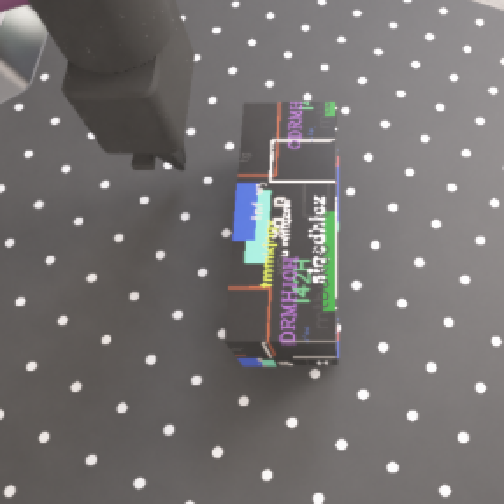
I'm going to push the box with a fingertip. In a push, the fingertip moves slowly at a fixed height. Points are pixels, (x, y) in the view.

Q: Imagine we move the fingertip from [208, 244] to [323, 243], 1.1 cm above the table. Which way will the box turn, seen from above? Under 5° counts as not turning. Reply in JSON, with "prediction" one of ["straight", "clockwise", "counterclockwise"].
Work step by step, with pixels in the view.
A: In the view, it goes mostly right.
The center of mass is at [290, 231]. Projected to the push's height, it's at [293, 243].
The push's line passes through the center of mass.
Pushing right, through the center of mass, slides it with almost no turn.
Answer: {"prediction": "straight"}
